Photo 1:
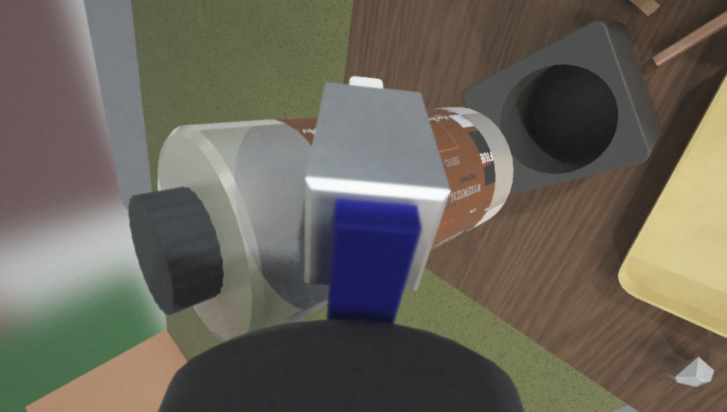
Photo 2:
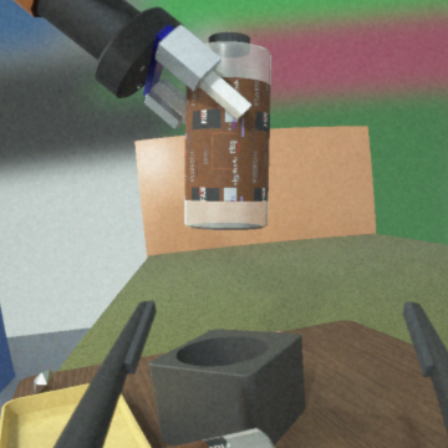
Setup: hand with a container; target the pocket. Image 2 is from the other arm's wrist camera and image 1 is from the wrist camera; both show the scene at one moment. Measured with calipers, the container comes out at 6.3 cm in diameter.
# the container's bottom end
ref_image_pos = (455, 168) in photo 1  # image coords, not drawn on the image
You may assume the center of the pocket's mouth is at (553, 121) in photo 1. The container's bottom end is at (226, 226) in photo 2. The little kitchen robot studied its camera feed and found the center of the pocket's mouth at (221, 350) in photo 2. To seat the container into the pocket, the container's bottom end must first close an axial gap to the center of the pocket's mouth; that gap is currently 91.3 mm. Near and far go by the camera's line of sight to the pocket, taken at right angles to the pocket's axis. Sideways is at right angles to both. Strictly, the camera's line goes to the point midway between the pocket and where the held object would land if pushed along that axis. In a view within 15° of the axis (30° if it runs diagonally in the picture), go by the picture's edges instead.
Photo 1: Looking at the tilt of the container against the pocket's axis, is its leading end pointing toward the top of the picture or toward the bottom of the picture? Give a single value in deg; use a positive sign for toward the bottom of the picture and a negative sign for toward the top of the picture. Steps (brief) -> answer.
Leading end at (455, 168)
50 mm back along its center line: (394, 186)
If it were straight, that would be at (399, 199)
The difference has a component of 14.0 px toward the top of the picture
At about 2.3 px/mm, that's 14.0 / 2.3 = 6.1 mm
Its back end leans asin(6.1 / 50) = 7° that way, so its leading end points toward the bottom of the picture
So: +7

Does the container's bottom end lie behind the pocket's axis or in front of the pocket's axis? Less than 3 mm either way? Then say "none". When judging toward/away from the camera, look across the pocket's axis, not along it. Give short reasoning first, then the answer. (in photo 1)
Photo 1: leading end at (455, 168), pocket at (553, 121)
Photo 2: leading end at (226, 226), pocket at (221, 350)
Let g be the gap along the axis, d the offset away from photo 1's camera, and s the offset downward in photo 1
s ≈ -4.5 mm
In photo 1 it looks 49.4 mm out along the axis: 0.3 g + 0.95 d + 0.03 s = 49.4
In photo 2 it looks 92.8 mm out along the axis: 0.95 g + 0.28 d + 0.12 s = 92.8
Solving: g = 91.4 mm, d = 23.3 mm
So: behind
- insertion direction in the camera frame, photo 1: [0.66, -0.34, 0.67]
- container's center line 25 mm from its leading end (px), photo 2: (226, 193)
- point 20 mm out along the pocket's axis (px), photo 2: (219, 324)
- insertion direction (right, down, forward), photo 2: [0.09, 0.97, 0.22]
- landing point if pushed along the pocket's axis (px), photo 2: (237, 341)
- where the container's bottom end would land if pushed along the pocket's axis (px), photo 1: (518, 133)

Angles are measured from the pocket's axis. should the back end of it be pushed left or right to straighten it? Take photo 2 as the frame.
left

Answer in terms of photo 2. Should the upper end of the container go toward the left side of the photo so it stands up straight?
Yes
